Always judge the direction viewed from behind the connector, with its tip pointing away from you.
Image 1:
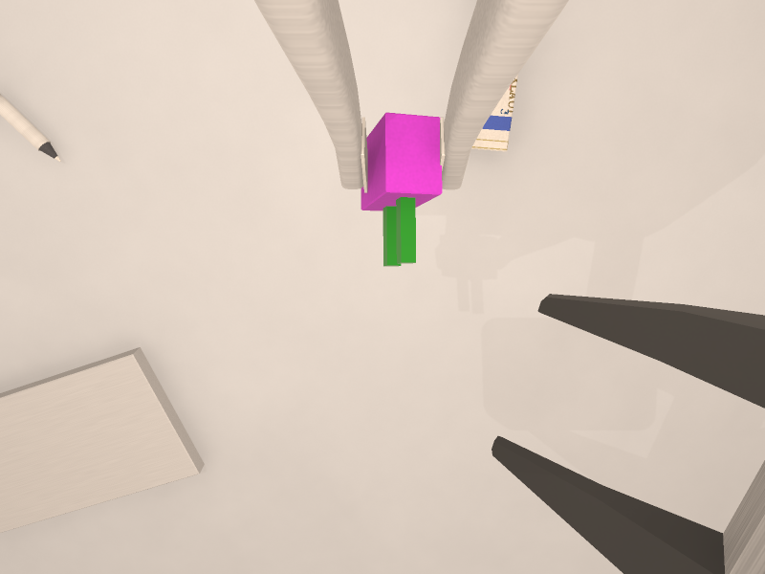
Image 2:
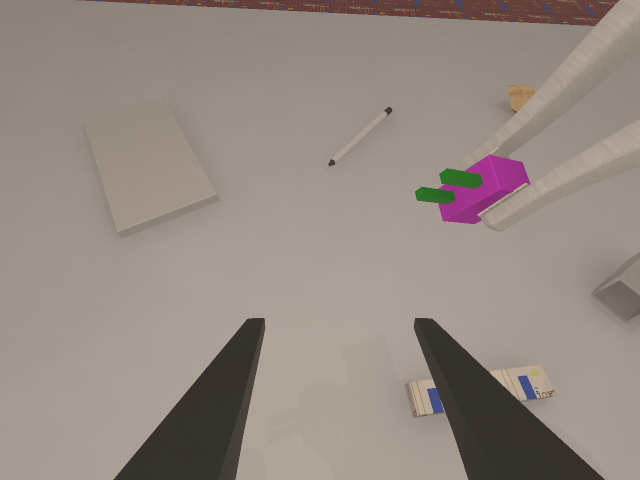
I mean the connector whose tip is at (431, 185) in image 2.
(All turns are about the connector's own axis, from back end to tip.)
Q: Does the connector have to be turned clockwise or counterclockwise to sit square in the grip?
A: Clockwise

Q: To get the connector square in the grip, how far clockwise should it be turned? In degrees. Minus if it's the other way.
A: 16
